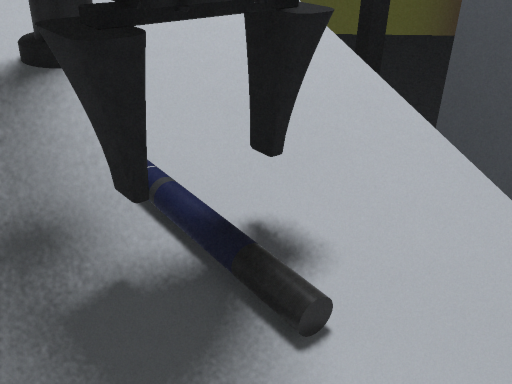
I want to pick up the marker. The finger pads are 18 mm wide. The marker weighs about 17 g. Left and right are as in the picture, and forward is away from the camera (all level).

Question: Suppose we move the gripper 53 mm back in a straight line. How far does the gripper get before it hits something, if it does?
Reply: All the way
